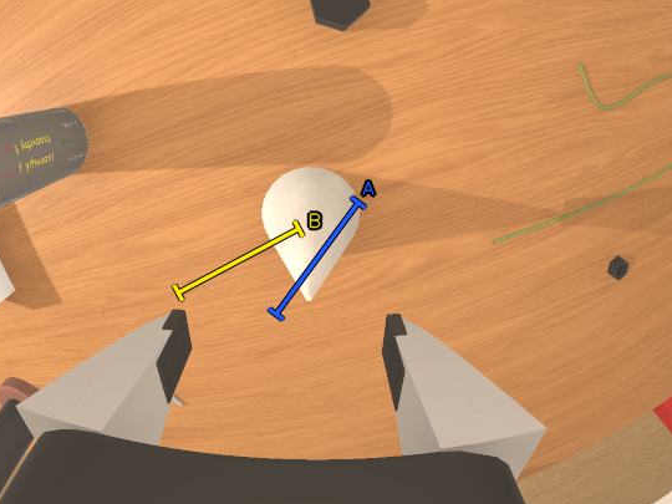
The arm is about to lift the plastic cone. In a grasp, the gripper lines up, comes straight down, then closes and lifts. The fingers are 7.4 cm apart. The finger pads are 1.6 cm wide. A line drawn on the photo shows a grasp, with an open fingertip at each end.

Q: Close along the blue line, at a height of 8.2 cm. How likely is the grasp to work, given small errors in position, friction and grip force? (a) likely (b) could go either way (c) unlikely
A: a
